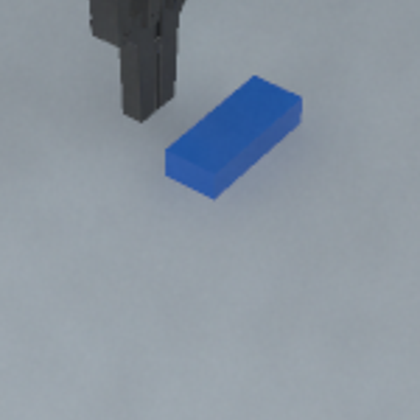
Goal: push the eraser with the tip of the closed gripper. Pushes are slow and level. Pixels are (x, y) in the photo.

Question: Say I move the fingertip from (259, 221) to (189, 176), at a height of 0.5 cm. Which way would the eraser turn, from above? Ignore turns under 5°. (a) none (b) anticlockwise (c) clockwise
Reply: c
